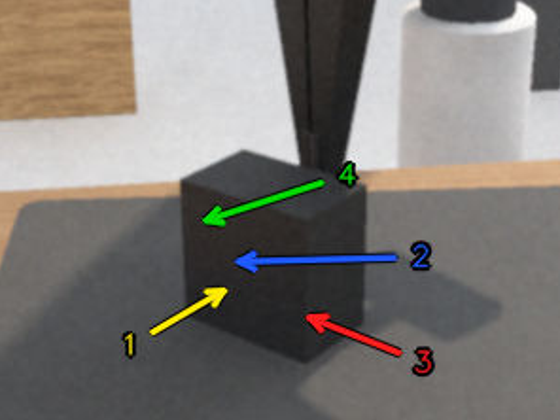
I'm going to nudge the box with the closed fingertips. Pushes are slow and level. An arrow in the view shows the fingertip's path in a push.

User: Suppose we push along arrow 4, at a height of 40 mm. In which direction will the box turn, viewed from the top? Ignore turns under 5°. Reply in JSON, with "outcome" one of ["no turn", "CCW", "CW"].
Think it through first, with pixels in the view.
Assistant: The push goes from (321, 182) to (206, 220).
In the view, it goes mostly left.
The center of mass is at (273, 252). Projected to the push's height, it's at (273, 229).
The push's line passes above the center of mass.
Pushing left, above the center of mass, turns it counterclockwise.
Answer: {"outcome": "CCW"}
